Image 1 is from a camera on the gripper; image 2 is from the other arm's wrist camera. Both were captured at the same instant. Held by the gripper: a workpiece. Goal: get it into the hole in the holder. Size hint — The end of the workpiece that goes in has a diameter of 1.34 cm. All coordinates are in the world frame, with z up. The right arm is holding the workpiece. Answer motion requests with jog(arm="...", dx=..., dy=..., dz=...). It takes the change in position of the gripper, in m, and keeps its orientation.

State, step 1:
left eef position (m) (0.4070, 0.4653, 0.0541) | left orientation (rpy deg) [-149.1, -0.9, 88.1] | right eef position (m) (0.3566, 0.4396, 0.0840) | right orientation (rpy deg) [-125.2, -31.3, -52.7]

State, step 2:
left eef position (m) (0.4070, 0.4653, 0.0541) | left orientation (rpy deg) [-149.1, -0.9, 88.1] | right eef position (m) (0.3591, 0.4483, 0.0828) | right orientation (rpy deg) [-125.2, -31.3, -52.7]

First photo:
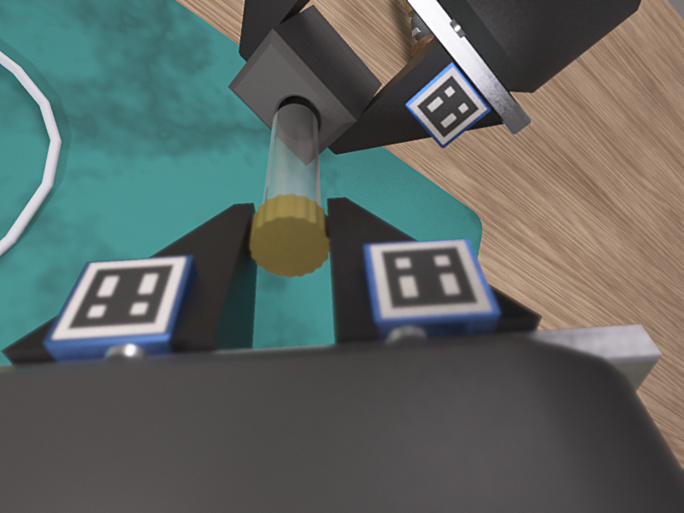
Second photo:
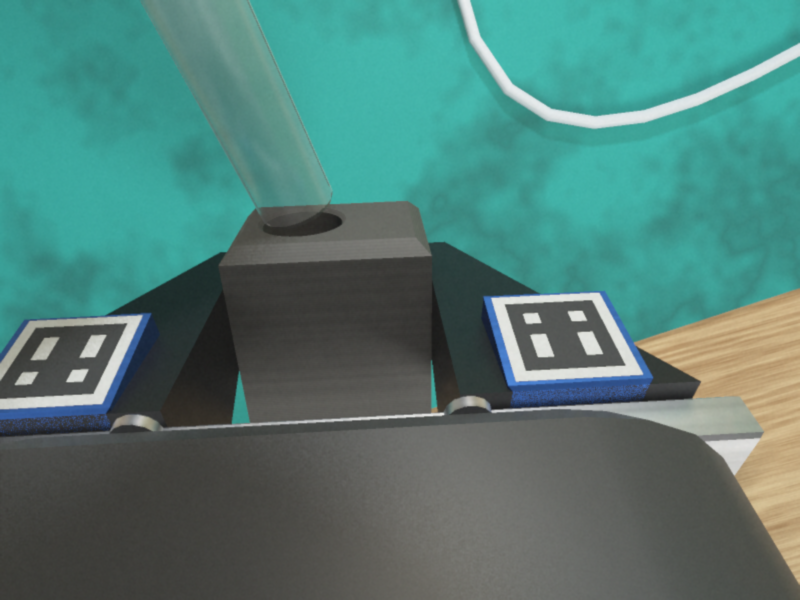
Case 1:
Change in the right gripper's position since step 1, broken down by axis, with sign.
(0.0025, 0.0087, -0.0012)
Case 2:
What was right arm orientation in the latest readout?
[-125.2, -31.3, -52.7]
